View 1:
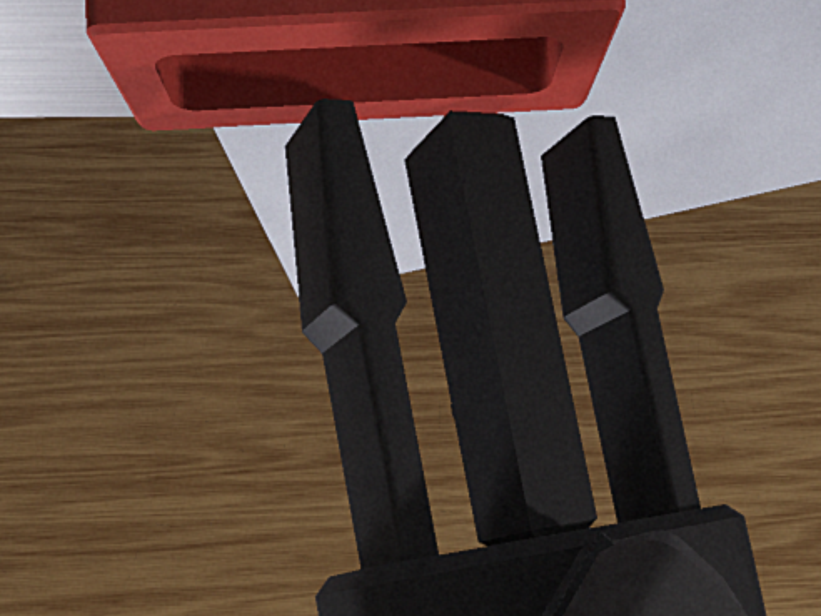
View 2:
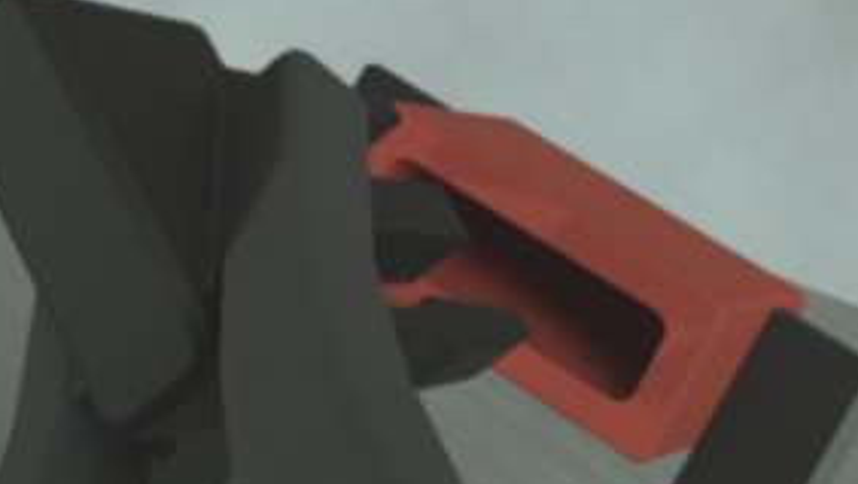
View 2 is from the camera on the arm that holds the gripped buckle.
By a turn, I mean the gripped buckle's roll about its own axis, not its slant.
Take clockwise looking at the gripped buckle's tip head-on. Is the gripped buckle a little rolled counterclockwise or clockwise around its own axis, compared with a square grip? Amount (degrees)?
0°

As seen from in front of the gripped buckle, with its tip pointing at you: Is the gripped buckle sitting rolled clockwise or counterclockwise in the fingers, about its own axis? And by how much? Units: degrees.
0°
